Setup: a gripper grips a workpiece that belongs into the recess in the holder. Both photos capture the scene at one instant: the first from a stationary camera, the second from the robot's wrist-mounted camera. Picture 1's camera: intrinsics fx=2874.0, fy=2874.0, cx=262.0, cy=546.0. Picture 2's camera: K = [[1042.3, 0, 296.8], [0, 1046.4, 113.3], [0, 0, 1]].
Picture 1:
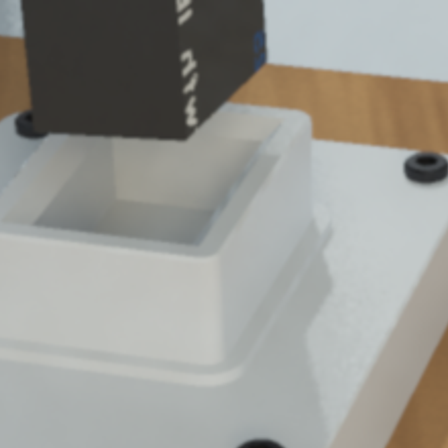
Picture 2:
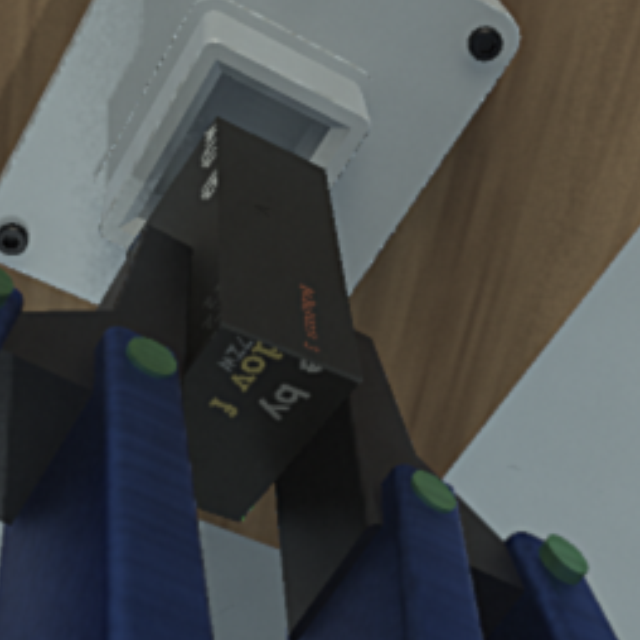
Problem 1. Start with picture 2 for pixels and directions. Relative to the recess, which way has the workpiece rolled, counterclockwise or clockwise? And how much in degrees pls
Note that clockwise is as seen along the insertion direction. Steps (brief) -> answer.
Across its tip, its midline runs from [170, 184] to [277, 232]
Matched to the recess, that would run from [169, 185] to [277, 231]
So it's rolled about 1° clockwise
=> clockwise, 1°
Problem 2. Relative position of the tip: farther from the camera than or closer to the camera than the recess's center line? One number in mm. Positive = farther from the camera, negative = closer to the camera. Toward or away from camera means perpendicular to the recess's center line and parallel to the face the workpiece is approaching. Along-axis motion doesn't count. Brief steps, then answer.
Picture 2: tip at [224, 209], recess at [233, 179]
Picture 1: tip at [154, 98], recess at [146, 168]
Let g be the gap along the axis, d the offset away from picture 2's camera, and s the offset to the right in picture 2
s ≈ -1.3 mm
In picture 2 it looks 4.0 mm out along the axis: 0.46 g + 0.89 d + 0.01 s = 4.0
In picture 1 it looks 7.3 mm out along the axis: 0.89 g + 0.45 d - 0.07 s = 7.3
Solving: g = 7.9 mm, d = 0.4 mm
=> +0.4
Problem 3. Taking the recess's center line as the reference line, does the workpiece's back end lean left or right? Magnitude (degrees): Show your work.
Tip at [224, 209]
30 mm back along its center line: [229, 368]
If it were straight, that would be at [227, 342]
The difference has a component of 1.0 px right
At about 9.02 px/mm, that's 1.0 / 9.02 = 0.1 mm
Its back end leans asin(0.1 / 30) = 0° that way
=> 0°
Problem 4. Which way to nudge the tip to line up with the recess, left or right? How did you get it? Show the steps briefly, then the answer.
Tip at [224, 209], recess at [233, 179]
Gap along the axis ≈ 7.9 mm
Pushed straight in, it lands at [224, 182]
Its miss has a component of 9.3 px left
Scale that way ≈ 6.99 px/mm
Offset = 9.3 / 6.99 = 1.3 mm
=> right
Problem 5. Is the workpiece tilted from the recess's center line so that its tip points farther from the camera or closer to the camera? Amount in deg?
closer, 7°
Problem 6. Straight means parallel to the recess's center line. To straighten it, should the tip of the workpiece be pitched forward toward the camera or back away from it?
The tip should be pitched back away from the camera.
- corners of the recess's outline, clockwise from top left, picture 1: [110, 107], [262, 124], [186, 235], [25, 215]
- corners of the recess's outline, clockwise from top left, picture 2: [221, 77], [332, 133], [243, 272], [136, 223]
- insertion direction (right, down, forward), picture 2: [-0.07, -0.40, 0.91]
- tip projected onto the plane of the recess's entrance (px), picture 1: [158, 165]
